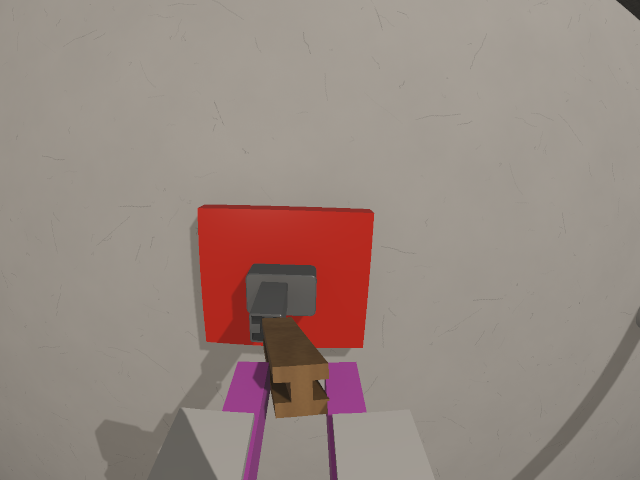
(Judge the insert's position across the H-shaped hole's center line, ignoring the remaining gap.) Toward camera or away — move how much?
5 mm away from the camera.
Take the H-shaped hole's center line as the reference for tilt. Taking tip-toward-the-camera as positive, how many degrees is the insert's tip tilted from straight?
-20 degrees
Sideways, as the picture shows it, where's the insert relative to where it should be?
Too far right
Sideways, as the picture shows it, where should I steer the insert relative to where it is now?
Further left
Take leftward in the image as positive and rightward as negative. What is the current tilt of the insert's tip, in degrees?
5°
